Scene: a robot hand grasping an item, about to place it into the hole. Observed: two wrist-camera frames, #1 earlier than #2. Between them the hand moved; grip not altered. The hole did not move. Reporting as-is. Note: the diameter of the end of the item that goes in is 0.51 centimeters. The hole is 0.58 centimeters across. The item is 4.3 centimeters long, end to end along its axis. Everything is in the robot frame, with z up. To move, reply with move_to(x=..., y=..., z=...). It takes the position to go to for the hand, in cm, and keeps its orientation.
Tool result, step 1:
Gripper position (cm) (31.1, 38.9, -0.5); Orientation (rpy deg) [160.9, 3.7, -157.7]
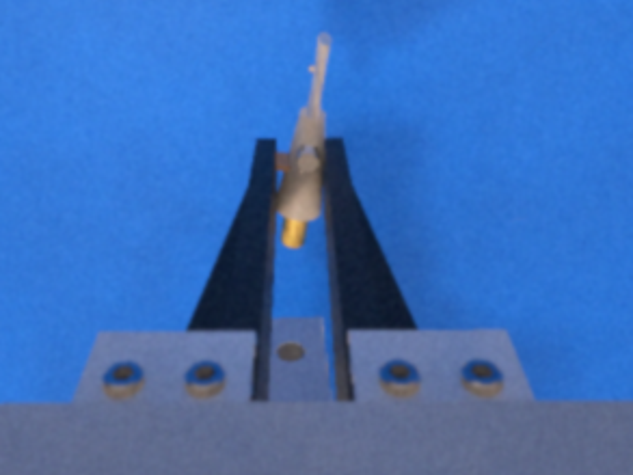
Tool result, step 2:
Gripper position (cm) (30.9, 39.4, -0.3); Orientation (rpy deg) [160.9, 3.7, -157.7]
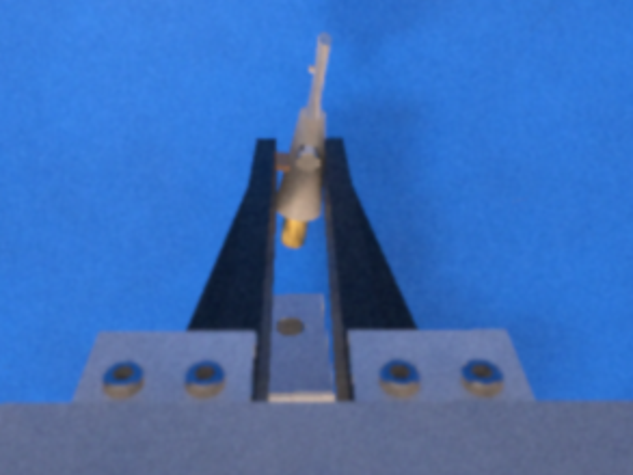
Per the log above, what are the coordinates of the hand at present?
(30.9, 39.4, -0.3)
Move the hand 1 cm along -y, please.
move_to(x=30.9, y=38.4, z=-0.3)
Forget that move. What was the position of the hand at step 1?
(31.1, 38.9, -0.5)
